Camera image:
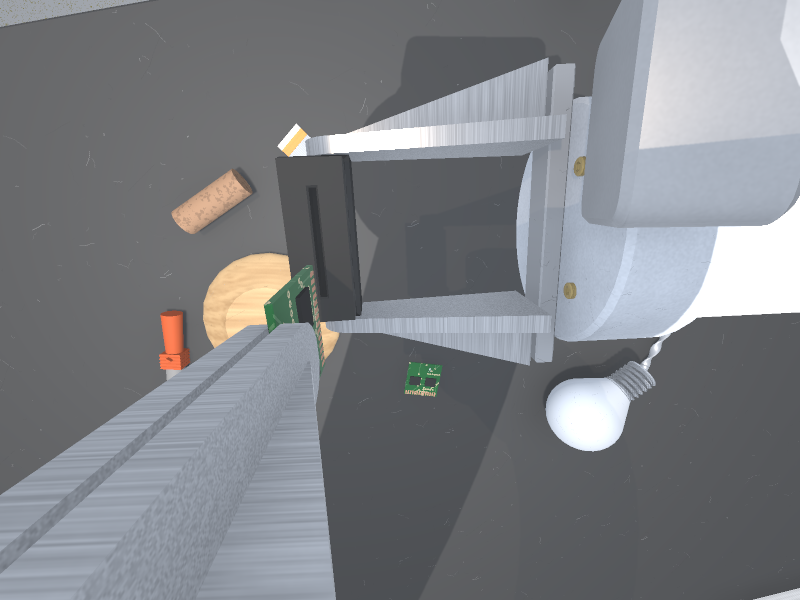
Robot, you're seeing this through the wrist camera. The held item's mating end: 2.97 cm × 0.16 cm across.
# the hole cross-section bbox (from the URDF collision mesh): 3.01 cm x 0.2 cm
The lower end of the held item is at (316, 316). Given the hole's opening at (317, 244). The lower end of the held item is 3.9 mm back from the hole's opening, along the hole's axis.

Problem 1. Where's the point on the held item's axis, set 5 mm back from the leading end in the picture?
(312, 323)
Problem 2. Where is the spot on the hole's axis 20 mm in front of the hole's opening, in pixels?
(304, 254)
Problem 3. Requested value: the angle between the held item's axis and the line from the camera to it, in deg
25 deg
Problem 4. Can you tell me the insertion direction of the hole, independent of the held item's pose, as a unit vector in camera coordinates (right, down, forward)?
[-0.09, -0.26, 0.96]
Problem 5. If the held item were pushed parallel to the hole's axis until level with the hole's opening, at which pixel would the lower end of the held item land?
(318, 312)
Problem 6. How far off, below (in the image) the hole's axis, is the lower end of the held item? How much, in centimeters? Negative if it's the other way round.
+1.96
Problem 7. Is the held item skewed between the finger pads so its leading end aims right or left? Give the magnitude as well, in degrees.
0 deg
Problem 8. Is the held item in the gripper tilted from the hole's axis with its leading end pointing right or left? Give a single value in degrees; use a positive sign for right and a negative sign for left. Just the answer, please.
+4
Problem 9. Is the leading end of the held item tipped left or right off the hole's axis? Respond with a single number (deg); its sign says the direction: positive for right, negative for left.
+4
